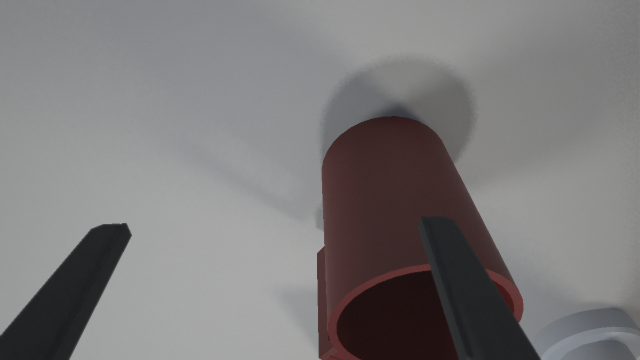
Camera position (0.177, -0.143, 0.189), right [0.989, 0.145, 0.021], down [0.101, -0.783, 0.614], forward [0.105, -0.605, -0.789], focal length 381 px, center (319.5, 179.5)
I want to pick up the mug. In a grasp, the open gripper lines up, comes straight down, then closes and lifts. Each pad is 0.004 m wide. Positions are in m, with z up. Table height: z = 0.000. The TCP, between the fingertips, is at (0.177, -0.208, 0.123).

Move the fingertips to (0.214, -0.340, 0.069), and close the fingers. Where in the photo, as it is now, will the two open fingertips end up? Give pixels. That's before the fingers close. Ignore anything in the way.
(269, 328) and (390, 325)

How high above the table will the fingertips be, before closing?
0.069 m

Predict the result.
A finger catches its edge, and pushes it aside.
